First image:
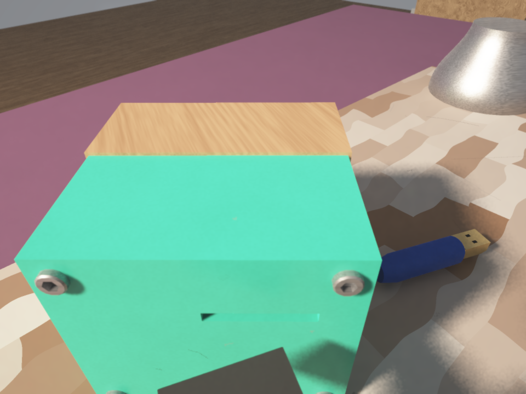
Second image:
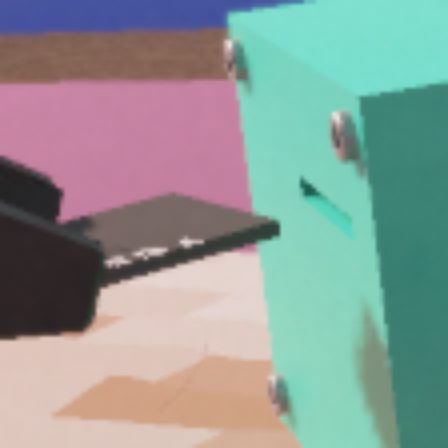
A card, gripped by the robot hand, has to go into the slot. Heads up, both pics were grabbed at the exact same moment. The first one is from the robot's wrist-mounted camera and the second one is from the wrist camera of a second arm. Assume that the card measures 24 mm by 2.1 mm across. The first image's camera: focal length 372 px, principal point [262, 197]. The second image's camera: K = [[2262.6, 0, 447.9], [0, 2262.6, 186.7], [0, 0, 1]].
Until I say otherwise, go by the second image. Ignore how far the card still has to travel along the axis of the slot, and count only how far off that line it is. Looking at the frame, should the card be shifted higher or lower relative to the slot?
Lower
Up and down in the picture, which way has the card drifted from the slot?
Up
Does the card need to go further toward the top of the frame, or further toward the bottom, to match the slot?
Further toward the bottom
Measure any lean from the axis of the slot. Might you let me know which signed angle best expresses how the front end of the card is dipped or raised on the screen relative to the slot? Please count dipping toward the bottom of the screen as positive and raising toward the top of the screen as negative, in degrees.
-5°
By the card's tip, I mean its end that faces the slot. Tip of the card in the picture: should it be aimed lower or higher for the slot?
lower
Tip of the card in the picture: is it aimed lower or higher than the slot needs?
higher
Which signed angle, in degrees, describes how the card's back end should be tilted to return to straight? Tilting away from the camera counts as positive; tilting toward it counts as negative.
+20°
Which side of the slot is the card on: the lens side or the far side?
the far side
